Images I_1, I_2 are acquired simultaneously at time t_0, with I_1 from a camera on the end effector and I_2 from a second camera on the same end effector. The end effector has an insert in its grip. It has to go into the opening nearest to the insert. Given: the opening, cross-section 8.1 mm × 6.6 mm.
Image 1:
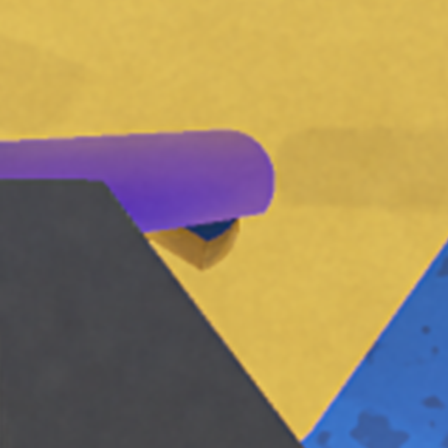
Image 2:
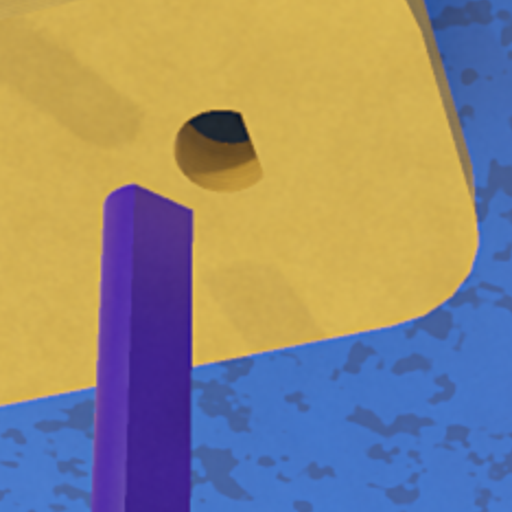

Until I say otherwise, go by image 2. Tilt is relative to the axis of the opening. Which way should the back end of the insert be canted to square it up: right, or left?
It should be canted left.

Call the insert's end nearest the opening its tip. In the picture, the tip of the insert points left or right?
left
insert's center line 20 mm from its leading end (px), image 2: (142, 437)
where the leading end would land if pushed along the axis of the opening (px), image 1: (229, 157)
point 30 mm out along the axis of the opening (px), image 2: (191, 401)

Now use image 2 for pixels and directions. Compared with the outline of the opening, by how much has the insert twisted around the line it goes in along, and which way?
Anticlockwise, 31.5°.

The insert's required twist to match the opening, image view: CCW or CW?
CW
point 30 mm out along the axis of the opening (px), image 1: (150, 364)
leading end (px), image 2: (148, 207)

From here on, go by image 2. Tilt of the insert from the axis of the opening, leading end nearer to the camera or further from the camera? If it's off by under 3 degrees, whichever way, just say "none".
nearer

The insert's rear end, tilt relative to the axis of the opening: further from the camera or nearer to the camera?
further
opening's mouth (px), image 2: (223, 151)
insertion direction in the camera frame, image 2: [0.05, -0.58, 0.81]

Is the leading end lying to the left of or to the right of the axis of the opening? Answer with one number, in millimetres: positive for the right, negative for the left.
-5.3

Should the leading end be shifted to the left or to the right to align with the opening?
right
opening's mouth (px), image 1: (183, 220)
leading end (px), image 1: (225, 181)
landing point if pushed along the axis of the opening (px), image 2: (156, 164)

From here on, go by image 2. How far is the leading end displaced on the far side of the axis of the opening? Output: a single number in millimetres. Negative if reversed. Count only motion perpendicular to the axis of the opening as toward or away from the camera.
+2.2

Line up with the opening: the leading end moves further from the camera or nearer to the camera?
nearer
